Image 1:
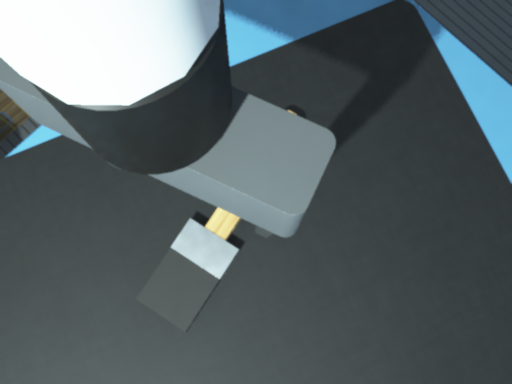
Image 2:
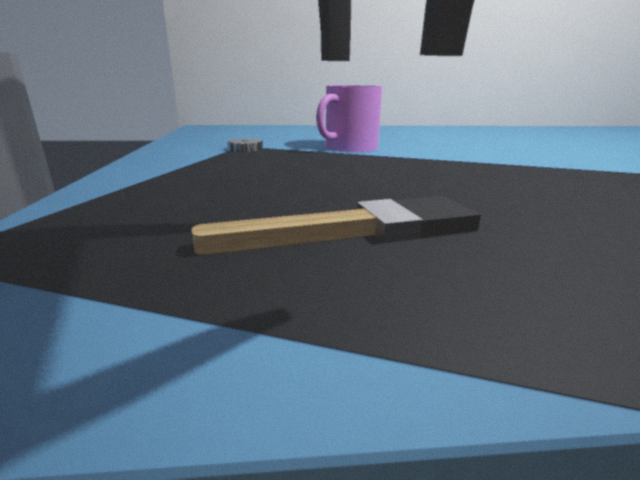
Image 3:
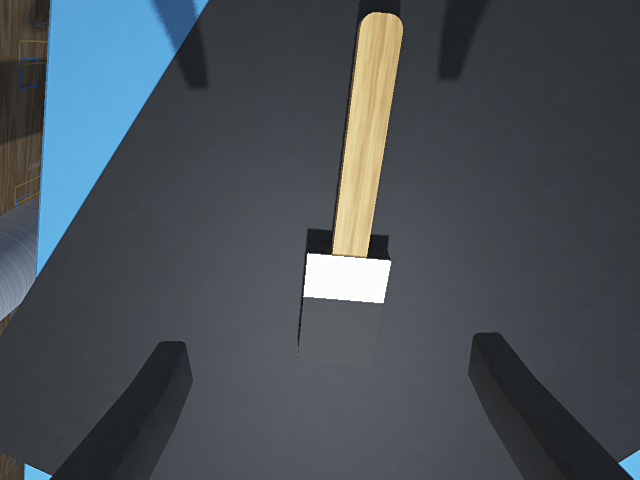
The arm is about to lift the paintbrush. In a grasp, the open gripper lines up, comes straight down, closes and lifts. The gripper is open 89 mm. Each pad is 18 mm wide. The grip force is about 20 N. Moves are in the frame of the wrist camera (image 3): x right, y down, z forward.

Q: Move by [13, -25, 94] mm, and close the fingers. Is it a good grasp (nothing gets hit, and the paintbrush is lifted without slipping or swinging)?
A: Yes.
